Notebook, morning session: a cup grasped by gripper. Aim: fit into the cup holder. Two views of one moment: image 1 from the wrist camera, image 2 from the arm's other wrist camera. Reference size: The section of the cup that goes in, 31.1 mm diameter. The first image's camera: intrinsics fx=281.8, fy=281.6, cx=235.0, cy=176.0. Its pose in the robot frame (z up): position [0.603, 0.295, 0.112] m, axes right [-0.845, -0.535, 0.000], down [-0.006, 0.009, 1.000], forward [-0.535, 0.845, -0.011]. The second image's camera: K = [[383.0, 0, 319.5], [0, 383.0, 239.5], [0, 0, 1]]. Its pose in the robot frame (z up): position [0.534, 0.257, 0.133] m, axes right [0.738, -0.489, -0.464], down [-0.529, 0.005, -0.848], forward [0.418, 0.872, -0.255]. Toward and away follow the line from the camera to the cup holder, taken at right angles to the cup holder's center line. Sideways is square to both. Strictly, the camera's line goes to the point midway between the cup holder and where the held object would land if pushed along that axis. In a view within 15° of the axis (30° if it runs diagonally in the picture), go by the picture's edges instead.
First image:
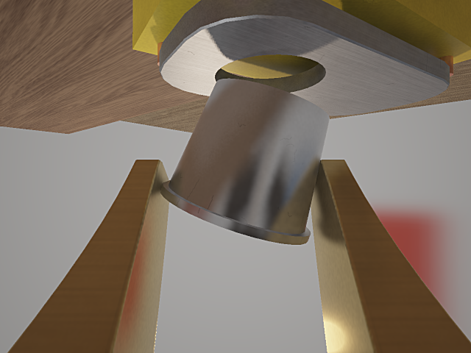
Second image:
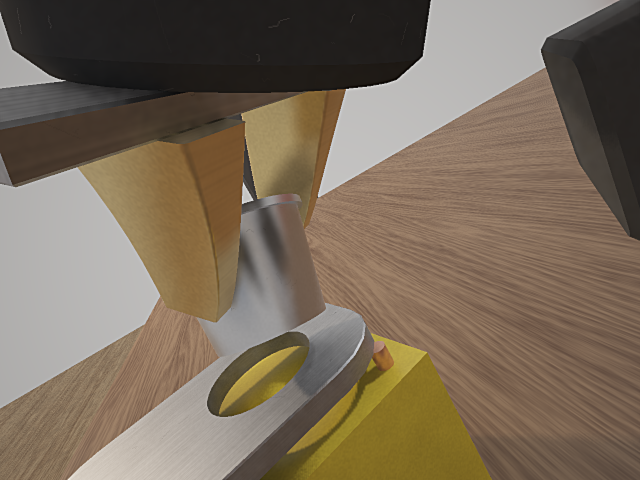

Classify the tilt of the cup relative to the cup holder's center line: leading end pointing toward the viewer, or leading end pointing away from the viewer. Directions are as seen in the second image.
Toward
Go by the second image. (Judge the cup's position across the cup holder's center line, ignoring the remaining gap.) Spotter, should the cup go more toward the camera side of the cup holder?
No
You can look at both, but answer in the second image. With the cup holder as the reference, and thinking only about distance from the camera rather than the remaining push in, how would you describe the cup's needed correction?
Further from the camera
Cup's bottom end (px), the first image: (271, 103)
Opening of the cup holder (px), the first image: (269, 78)
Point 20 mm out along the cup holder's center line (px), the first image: (269, 142)
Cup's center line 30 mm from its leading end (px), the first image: (235, 208)
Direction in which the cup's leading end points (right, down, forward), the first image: [0.32, -0.95, -0.07]
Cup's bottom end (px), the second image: (273, 330)
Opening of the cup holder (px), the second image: (258, 369)
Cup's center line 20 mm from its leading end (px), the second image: (245, 262)
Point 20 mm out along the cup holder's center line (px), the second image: (222, 314)
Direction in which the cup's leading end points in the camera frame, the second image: [0.39, 0.92, -0.06]
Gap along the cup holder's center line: 11.2 mm
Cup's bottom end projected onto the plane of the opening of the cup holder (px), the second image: (293, 362)
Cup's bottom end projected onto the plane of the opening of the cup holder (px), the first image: (271, 61)
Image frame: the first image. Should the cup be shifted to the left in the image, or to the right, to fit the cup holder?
It should be shifted to the left.
